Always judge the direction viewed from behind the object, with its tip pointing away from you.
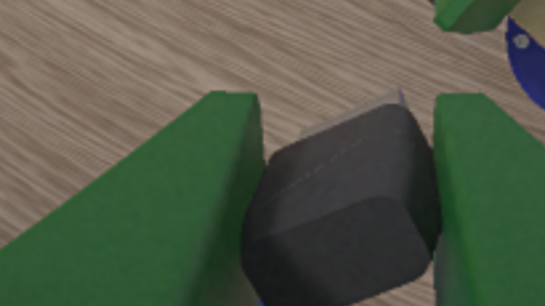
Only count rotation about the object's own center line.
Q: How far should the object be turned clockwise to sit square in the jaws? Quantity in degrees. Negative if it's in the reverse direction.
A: +26
